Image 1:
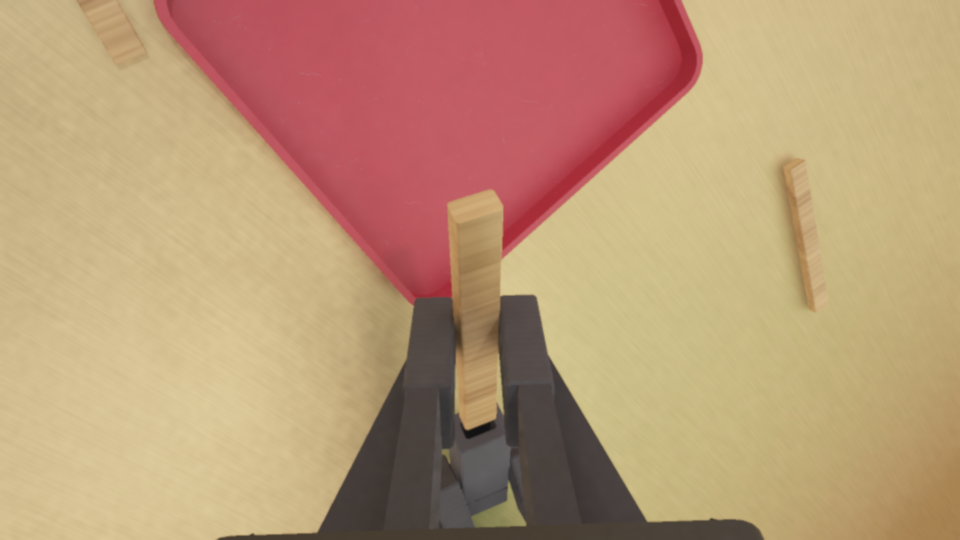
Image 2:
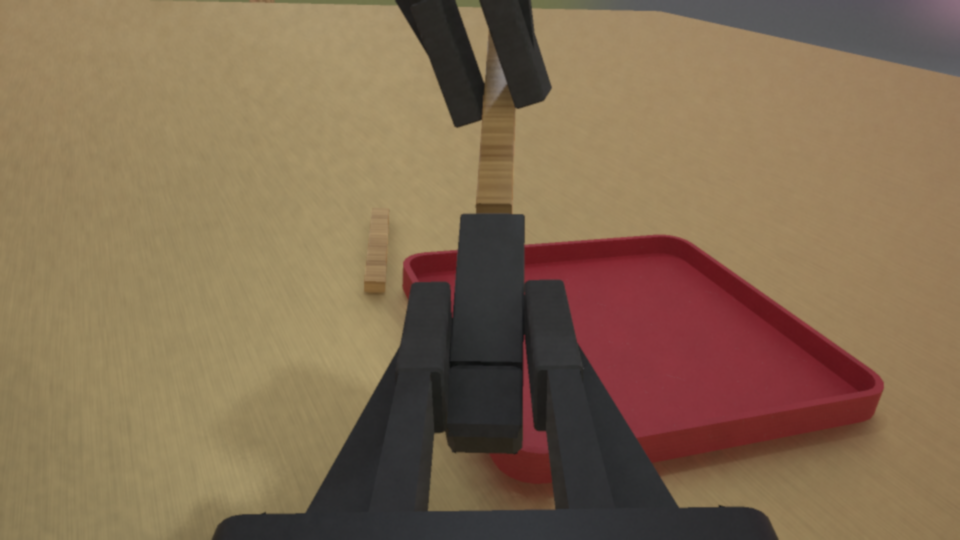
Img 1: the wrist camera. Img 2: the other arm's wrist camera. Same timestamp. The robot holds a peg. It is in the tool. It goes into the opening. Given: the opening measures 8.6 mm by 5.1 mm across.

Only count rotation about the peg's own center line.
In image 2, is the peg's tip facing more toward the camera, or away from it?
Toward

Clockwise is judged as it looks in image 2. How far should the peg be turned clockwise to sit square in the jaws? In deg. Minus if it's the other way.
-21

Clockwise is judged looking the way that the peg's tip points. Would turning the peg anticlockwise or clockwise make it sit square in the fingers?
Clockwise

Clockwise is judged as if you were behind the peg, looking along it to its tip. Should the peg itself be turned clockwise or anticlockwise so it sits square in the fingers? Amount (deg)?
21° clockwise

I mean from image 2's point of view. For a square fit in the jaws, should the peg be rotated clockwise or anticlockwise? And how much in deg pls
21° anticlockwise
